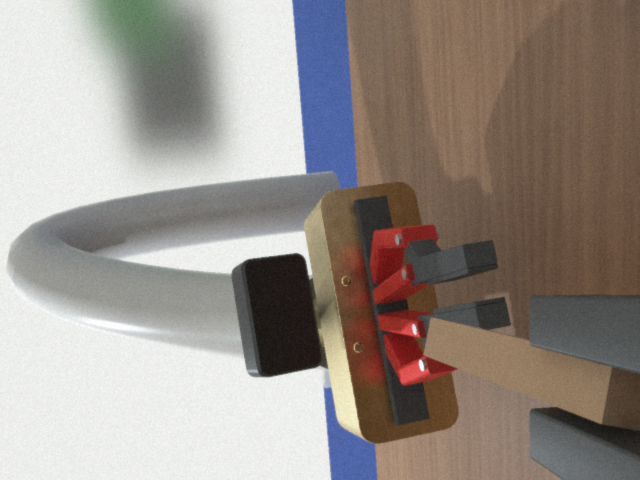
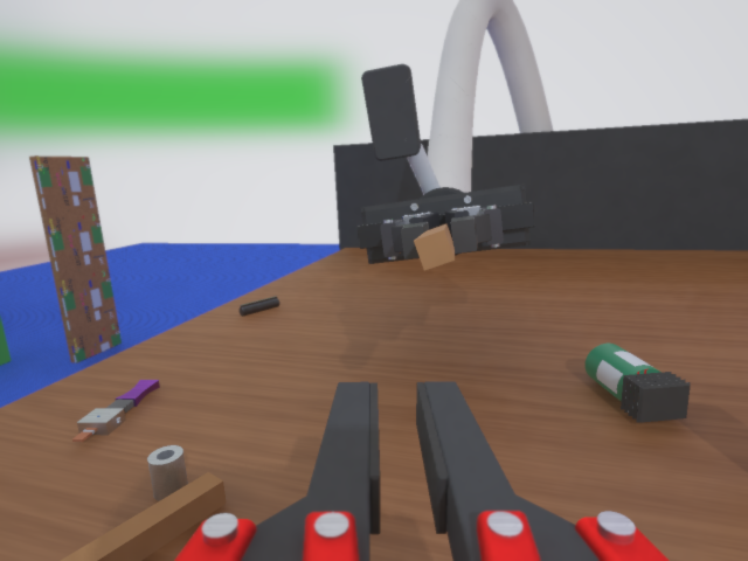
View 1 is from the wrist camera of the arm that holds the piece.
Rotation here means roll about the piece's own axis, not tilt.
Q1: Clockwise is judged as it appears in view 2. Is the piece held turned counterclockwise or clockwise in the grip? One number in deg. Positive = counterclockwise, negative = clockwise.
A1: 12

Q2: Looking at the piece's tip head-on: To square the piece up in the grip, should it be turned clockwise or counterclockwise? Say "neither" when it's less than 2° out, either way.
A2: Clockwise

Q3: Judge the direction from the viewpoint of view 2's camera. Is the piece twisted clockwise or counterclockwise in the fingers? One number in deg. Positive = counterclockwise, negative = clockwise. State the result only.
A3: 12

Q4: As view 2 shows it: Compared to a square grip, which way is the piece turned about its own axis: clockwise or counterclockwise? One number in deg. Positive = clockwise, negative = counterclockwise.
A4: -12
